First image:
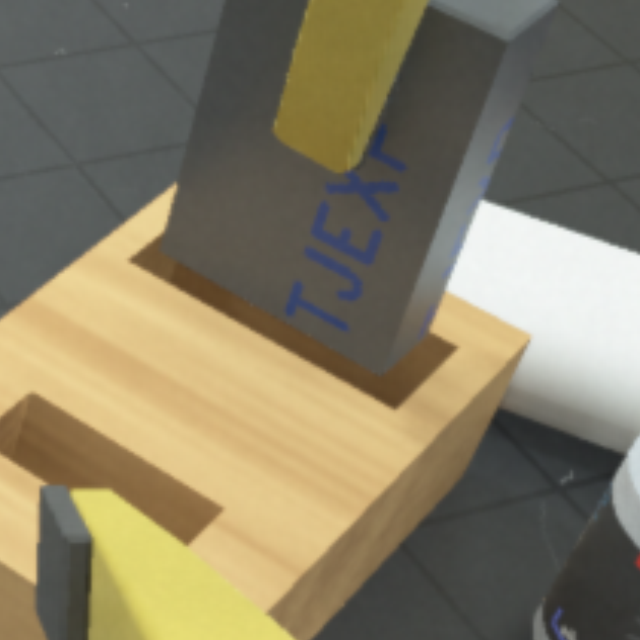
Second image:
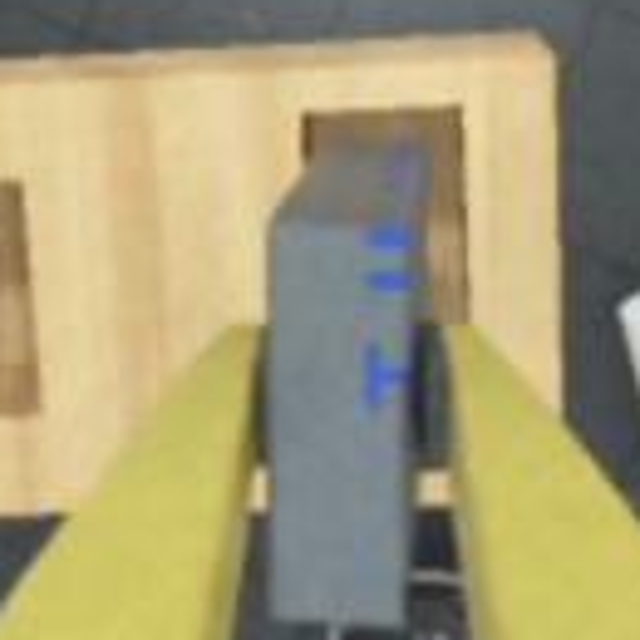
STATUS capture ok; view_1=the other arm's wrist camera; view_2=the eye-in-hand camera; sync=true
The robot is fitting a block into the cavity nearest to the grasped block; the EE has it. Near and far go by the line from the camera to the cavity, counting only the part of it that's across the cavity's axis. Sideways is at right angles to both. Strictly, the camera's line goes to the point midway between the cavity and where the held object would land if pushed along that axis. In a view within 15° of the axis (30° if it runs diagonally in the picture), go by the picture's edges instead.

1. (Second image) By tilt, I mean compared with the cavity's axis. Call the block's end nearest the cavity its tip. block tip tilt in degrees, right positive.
3
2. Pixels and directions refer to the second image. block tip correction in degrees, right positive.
-3
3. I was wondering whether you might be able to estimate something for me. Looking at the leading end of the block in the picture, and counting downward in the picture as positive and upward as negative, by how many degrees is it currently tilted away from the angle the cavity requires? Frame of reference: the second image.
+2°
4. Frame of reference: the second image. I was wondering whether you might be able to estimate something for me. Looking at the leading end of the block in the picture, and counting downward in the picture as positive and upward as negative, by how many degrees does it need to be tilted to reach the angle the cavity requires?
-2°
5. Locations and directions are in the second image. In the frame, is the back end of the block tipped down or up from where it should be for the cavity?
up
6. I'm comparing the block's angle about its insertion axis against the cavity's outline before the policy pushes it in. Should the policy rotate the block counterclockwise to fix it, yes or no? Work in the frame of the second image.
Yes.
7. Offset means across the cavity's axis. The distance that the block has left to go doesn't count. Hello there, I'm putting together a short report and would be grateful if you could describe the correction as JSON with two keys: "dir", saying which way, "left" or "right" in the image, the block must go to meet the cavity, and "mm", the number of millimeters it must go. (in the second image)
{"dir": "right", "mm": 1.5}
